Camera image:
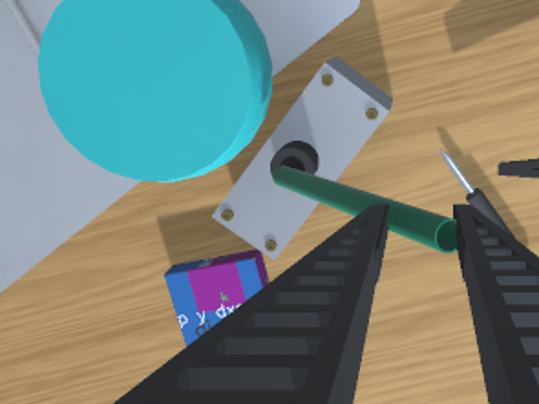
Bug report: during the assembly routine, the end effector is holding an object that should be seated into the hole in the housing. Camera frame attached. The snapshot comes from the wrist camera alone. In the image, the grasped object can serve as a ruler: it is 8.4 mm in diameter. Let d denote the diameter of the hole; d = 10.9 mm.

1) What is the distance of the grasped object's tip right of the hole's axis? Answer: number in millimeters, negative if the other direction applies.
-1.7

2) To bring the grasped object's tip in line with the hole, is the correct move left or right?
right

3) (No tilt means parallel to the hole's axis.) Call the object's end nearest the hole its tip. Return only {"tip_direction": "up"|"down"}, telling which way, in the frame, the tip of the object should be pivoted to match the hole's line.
{"tip_direction": "up"}

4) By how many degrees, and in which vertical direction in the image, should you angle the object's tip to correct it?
6° up

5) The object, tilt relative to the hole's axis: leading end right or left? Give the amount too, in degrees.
31° left

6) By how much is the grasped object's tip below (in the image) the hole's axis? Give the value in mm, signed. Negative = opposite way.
0.4

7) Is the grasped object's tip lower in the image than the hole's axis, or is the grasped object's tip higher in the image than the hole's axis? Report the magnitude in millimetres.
0.4 mm lower
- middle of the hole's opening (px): (292, 168)
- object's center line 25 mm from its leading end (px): (304, 183)
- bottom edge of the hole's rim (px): (292, 181)
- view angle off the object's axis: 20°
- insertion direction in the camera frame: [0.00, -0.22, 0.98]
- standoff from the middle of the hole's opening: 10.3 mm
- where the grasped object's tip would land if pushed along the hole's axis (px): (287, 169)
